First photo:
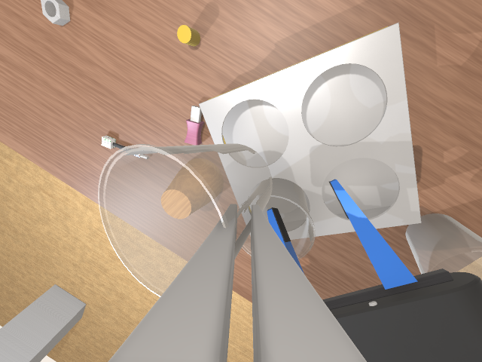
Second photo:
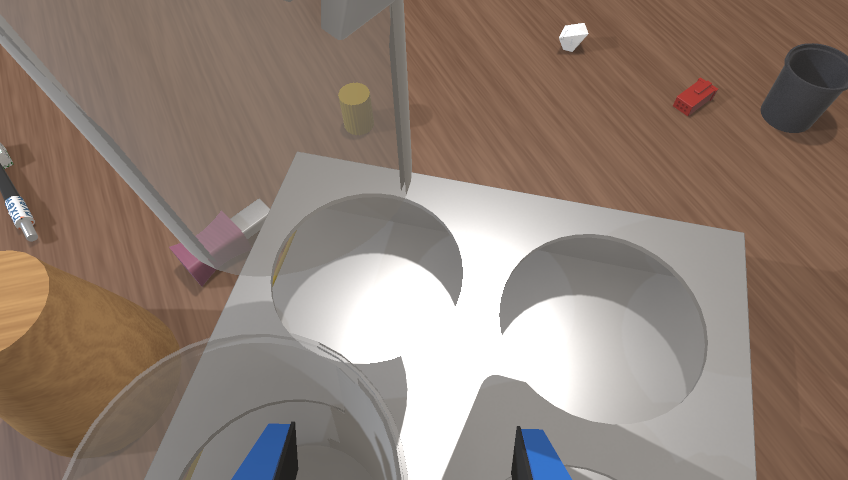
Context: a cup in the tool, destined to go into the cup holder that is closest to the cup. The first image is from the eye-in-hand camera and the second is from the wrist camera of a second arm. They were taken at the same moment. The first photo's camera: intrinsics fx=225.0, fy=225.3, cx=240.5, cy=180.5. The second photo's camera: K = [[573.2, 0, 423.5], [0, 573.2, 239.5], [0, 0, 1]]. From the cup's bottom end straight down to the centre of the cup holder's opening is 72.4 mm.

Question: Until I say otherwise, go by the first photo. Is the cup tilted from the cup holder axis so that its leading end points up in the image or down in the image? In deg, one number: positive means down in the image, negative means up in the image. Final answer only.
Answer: 5
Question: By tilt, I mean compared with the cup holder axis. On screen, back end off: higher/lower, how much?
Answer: Higher, 5°
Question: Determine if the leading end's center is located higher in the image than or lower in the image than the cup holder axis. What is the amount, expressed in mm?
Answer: 17.8 mm lower
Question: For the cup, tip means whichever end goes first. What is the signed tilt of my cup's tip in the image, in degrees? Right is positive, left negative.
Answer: 12°
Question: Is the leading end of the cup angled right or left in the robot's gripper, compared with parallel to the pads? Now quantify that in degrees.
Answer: 25° right
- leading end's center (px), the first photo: (236, 181)
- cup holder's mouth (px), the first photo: (254, 135)
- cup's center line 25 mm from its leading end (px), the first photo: (218, 192)
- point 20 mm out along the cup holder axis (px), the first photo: (249, 140)
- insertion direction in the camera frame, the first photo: [0.25, -0.39, 0.88]
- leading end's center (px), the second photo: (294, 183)
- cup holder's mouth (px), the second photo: (367, 271)
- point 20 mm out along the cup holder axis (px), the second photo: (360, 241)
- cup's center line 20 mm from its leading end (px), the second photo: (265, 111)
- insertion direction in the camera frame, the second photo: [0.02, 0.52, 0.85]
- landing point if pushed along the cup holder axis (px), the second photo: (340, 313)
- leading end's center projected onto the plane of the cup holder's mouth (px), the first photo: (255, 153)
